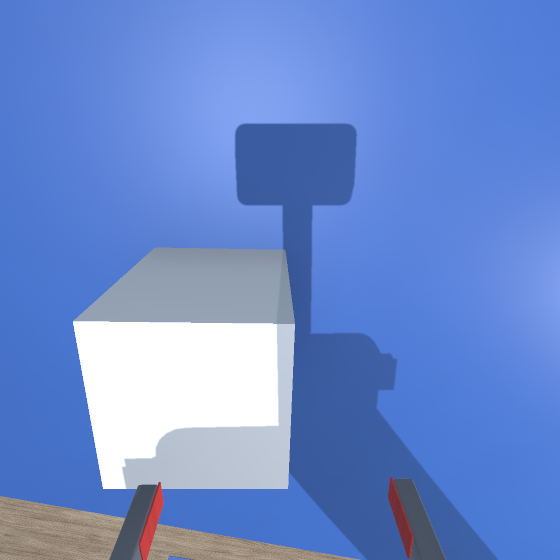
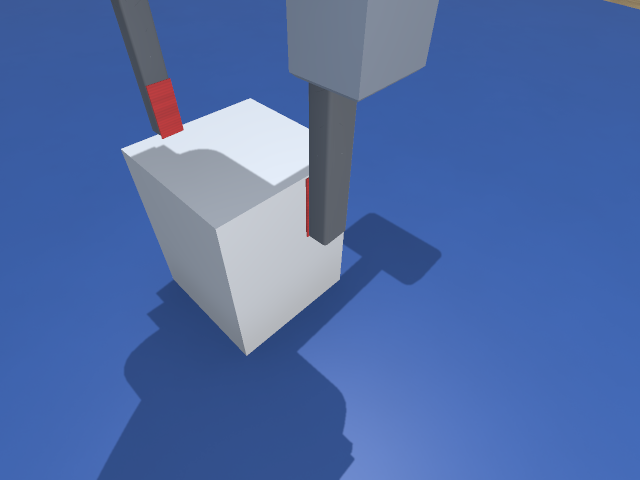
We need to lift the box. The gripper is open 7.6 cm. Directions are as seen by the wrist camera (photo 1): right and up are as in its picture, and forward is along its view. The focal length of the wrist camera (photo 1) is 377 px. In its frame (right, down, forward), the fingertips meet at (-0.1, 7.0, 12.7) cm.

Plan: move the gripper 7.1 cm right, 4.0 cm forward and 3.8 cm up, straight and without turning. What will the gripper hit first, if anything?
The box
